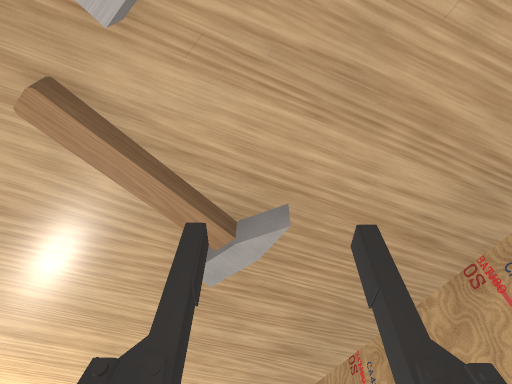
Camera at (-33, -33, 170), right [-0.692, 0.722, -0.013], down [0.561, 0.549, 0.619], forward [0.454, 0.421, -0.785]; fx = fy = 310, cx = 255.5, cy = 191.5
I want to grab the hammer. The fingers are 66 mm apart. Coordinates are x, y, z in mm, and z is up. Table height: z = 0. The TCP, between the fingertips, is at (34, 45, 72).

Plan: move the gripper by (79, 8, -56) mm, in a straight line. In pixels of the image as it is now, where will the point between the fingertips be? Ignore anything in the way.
(204, 237)

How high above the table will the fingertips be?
15 mm

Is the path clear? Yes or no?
No

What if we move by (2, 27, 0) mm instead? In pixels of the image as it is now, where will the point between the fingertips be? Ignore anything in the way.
(314, 264)
